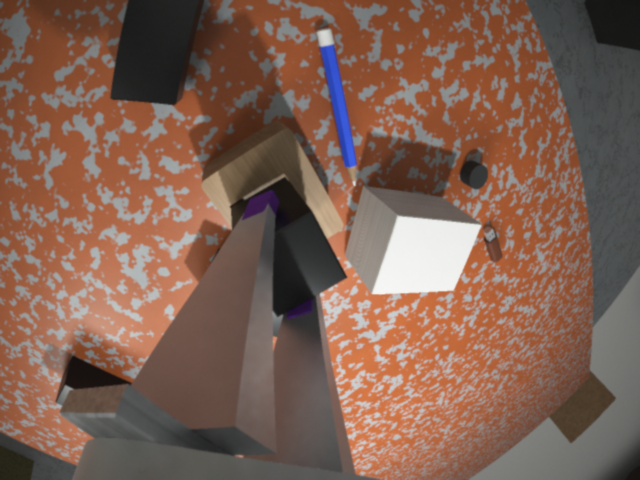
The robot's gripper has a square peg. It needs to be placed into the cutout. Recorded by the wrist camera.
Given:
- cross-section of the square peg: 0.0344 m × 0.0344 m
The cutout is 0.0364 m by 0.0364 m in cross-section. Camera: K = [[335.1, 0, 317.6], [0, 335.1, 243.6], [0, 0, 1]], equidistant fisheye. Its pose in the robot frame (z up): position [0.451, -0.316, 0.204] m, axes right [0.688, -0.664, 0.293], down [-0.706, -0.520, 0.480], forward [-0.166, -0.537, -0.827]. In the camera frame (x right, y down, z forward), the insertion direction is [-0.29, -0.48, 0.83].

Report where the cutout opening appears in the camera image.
(272, 213)
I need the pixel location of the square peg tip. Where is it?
(272, 216)
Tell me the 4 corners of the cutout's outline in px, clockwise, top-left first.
(229, 206), (284, 171), (313, 219), (262, 251)
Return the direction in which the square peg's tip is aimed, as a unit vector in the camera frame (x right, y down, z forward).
[-0.25, -0.39, 0.88]
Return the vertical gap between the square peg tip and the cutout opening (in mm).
4 mm
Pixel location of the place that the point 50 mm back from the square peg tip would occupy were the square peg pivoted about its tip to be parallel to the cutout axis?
(292, 263)
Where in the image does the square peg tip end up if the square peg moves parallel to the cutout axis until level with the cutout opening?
(271, 213)
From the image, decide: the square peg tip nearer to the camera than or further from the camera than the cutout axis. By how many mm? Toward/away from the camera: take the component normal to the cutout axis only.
0 mm
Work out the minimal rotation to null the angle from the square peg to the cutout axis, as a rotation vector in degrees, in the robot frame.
[6, -3, 0]
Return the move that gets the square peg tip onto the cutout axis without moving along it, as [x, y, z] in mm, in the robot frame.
[0.9, -0.4, 0.0]
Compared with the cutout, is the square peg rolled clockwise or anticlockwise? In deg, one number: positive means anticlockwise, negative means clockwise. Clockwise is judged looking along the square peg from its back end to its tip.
-3
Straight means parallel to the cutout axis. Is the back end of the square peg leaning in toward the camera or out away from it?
toward
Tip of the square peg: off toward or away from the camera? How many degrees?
Away, 6°
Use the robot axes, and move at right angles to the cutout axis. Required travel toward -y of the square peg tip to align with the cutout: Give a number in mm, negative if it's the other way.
0
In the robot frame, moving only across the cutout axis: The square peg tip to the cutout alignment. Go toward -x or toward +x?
+x
